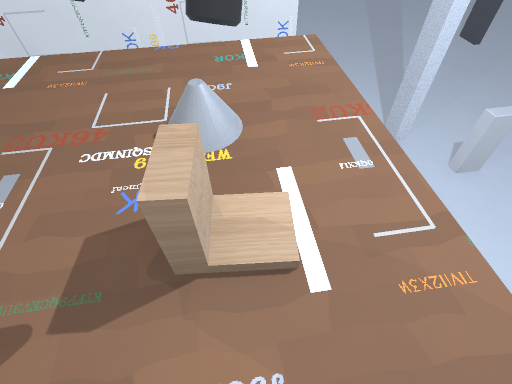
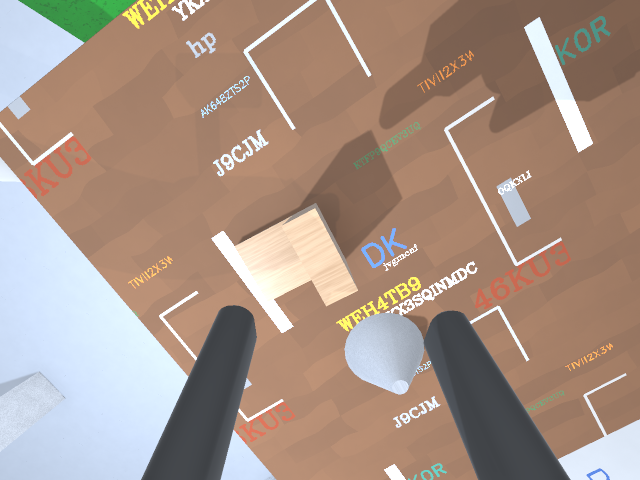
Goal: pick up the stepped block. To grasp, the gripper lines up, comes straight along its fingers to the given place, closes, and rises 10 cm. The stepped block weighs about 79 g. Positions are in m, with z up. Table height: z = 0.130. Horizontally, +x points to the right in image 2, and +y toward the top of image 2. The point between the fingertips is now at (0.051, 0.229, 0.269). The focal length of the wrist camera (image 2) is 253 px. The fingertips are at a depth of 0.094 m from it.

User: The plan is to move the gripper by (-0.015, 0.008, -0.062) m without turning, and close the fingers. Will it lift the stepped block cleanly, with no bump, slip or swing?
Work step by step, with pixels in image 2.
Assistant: Open fingertips: (255, 258) and (359, 261)
Their height above the table: 0.076 m
Way in: clear.
The fingers overlap it by 0.002 m from their tips.
They meet a corner or a slope.
That's too steep for friction to hold.
Answer: No

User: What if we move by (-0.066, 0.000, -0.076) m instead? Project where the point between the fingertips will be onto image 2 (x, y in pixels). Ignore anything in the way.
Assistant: (231, 267)

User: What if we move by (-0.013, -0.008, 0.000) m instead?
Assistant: (305, 345)

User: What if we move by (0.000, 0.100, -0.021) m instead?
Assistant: (340, 54)

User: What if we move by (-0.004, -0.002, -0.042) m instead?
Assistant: (327, 289)
